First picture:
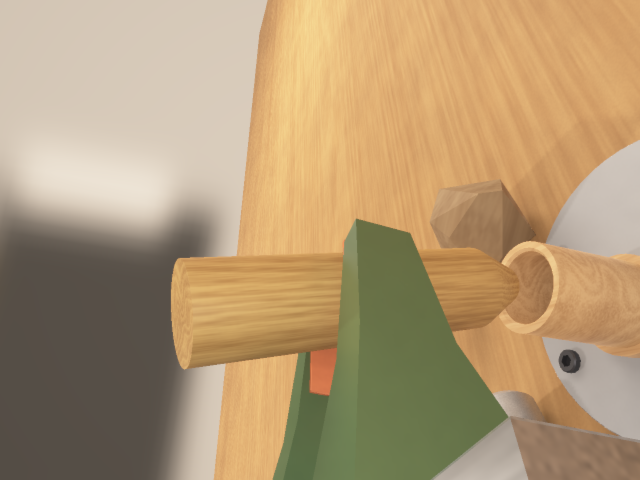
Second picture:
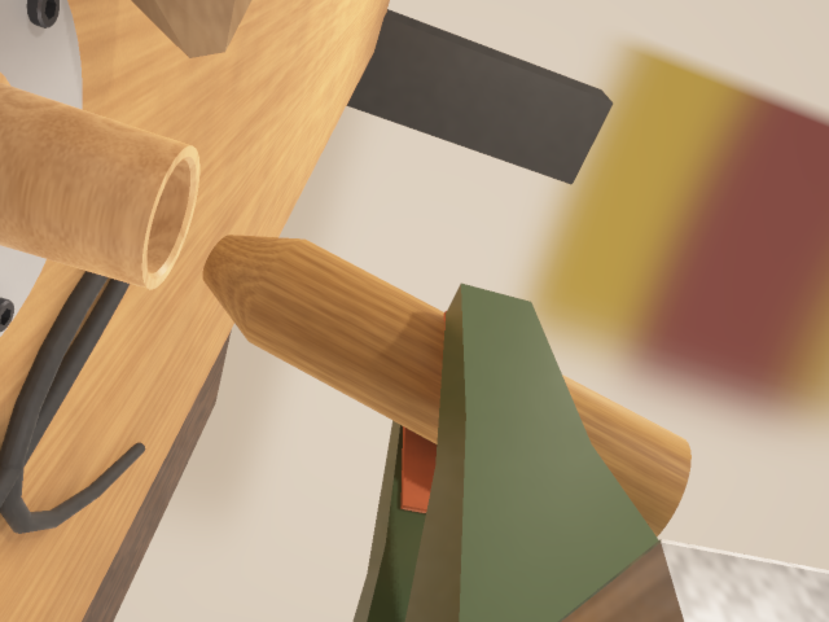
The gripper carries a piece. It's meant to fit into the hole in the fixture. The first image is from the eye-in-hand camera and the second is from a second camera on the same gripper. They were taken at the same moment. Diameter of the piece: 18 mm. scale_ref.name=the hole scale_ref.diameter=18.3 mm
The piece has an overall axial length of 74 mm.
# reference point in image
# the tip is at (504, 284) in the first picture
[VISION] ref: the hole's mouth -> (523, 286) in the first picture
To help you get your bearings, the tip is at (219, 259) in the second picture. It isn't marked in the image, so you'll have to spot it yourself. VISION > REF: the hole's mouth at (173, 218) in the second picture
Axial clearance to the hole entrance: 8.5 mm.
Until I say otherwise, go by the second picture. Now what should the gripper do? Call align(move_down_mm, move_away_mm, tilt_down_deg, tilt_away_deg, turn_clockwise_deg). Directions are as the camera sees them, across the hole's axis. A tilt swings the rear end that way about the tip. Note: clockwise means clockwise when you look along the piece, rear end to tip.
align(-3.9, 0.7, -11, 12, 0)
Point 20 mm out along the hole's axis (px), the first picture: (452, 274)
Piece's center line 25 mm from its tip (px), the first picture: (420, 292)
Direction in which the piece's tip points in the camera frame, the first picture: [0.89, -0.02, 0.46]
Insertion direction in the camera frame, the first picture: [0.95, 0.18, 0.26]
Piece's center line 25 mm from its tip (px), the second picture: (360, 334)
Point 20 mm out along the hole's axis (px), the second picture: (299, 257)
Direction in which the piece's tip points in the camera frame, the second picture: [-0.88, -0.47, 0.07]
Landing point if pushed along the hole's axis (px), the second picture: (164, 242)
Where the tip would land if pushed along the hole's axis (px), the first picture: (534, 290)
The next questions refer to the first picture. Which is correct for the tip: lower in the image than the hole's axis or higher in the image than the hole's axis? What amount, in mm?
0.3 mm lower
